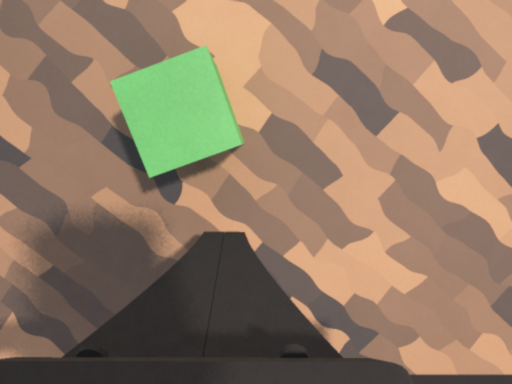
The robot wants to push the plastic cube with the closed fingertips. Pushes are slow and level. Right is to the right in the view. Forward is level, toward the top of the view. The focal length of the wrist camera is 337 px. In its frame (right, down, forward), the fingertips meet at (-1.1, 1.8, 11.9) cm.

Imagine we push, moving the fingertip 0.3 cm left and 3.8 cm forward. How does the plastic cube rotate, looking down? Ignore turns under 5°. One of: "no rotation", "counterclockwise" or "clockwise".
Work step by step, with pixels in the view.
The push goes from (224, 242) to (215, 133).
In the view, it goes mostly up.
The center of mass is at (186, 116).
The push's line passes right of the center of mass.
Pushing up, right of the center of mass, turns it counterclockwise.
Answer: counterclockwise
